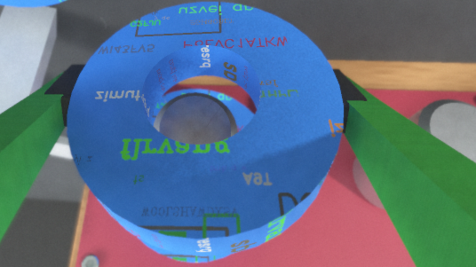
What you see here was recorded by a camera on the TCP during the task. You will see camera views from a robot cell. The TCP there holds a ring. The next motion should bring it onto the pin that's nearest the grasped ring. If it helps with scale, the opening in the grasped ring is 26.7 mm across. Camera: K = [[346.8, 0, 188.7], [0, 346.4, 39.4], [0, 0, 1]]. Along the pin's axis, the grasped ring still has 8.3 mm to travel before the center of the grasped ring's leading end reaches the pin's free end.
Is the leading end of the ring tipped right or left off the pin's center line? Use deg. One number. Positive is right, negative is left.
6
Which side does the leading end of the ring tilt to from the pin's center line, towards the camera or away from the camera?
Towards
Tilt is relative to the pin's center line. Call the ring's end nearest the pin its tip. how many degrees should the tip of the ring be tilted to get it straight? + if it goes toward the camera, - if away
-10°
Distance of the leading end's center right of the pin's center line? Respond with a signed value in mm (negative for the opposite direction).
2
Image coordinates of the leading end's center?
x=204, y=118
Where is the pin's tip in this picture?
x=195, y=129
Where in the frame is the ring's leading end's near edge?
x=199, y=256
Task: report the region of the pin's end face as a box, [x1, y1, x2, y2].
[159, 96, 230, 166]
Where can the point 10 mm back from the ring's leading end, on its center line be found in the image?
x=201, y=95
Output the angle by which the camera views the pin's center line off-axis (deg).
19°
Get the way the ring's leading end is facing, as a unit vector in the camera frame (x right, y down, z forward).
[0.10, 0.68, 0.72]
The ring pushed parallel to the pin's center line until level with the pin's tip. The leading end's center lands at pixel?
x=203, y=129
